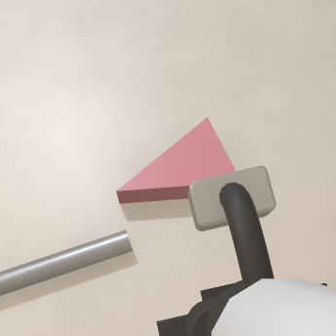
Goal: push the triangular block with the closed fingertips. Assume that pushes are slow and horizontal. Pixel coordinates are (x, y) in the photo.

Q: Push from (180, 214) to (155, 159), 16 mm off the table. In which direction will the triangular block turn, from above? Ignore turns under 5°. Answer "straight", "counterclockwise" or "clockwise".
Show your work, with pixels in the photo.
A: In the photo, it goes mostly up.
The center of mass is at (189, 169).
The push's line passes left of the center of mass.
Pushing up, left of the center of mass, turns it clockwise.
Answer: clockwise
